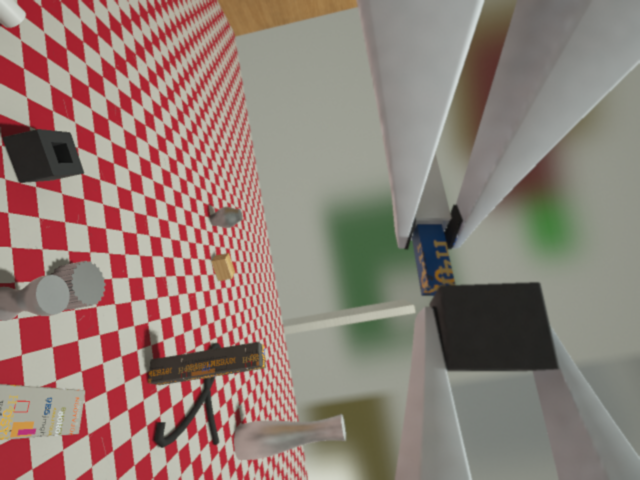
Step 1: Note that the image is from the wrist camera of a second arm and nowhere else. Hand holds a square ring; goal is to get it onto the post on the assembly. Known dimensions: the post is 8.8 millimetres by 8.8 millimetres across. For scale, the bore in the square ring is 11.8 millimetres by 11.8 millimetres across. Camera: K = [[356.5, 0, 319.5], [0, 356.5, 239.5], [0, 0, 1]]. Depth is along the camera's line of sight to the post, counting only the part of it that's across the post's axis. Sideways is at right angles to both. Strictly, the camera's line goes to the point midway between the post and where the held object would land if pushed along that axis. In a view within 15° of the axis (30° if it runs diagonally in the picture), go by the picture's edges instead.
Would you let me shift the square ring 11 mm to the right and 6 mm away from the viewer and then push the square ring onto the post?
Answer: No. That move goes the wrong way. Swing the square ring's rear end 4.5 degrees to the right and 10.4 degrees toward the viewer, pivoting on its leading end. Twist it 9.6 degrees clockwise, as seen from its rear end. Shift the square ring 11 mm to the left and 6 mm away from the viewer. Then push it straight on.

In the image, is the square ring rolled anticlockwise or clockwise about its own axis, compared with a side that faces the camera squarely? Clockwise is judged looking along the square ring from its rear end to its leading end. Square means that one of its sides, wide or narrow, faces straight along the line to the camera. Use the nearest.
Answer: clockwise

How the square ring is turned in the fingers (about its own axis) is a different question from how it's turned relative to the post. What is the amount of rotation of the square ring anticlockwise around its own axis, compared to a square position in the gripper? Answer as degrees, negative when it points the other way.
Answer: 17.0
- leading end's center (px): (478, 294)
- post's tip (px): (438, 290)
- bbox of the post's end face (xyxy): [421, 284, 455, 296]
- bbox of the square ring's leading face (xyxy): [428, 281, 542, 303]
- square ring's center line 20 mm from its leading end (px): (489, 365)
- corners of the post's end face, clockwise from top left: (428, 284), (455, 284), (447, 296), (421, 296)
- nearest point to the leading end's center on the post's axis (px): (441, 306)
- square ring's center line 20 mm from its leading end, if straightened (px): (496, 363)
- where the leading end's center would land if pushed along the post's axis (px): (473, 276)
